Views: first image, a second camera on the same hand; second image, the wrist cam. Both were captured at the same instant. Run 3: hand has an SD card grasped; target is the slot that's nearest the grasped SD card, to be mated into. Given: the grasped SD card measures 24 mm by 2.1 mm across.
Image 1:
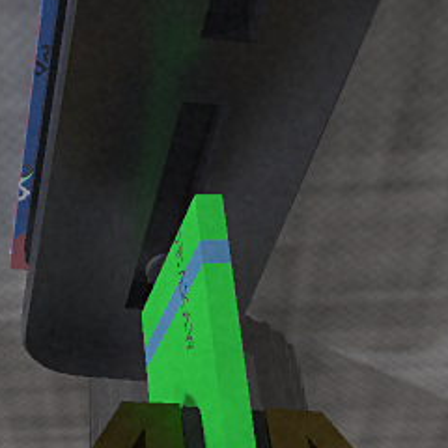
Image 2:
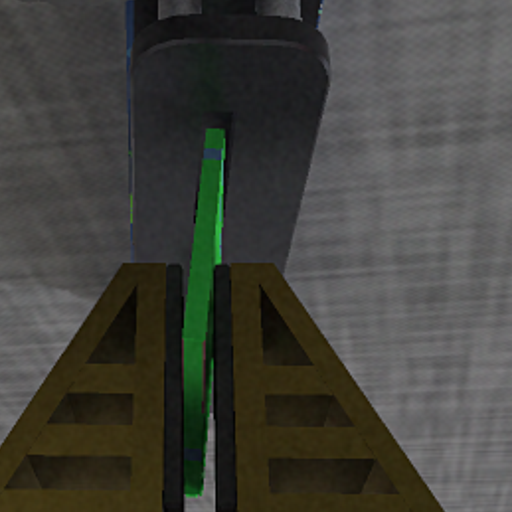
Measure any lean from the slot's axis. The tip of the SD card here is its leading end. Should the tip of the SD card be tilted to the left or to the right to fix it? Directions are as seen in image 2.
The tip should be tilted to the left.

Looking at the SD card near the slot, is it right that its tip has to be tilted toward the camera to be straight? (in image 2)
Yes

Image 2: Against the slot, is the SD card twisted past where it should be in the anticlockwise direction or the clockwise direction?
anticlockwise

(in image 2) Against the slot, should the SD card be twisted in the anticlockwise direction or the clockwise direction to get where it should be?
clockwise
